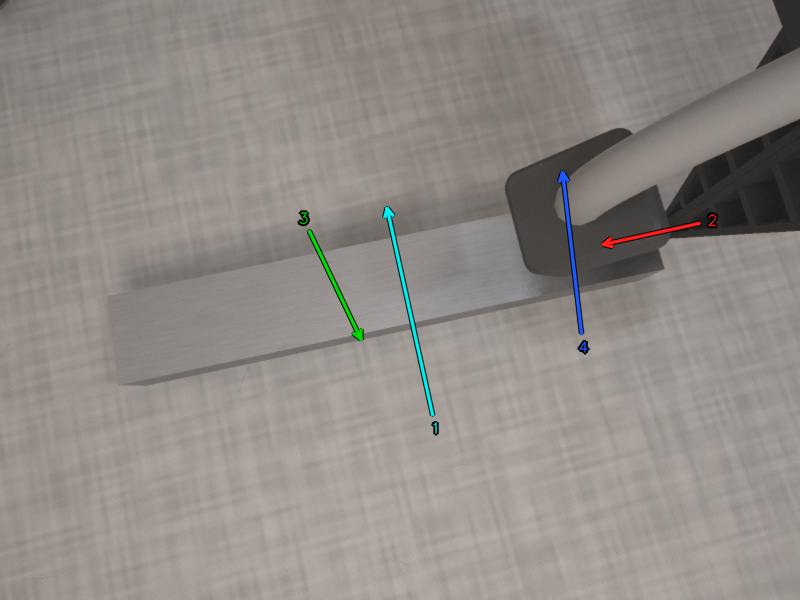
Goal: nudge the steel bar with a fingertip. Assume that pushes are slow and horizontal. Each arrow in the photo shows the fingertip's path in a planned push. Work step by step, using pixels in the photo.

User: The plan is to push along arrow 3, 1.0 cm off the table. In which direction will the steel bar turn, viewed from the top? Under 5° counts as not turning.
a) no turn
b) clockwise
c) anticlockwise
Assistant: Center of mass: [388, 288]
Path: [309, 231] to [360, 338]
Looking along the push, its line passes 2.4 cm right of the center of mass.
Pushing on the right turns it counterclockwise.
Answer: c
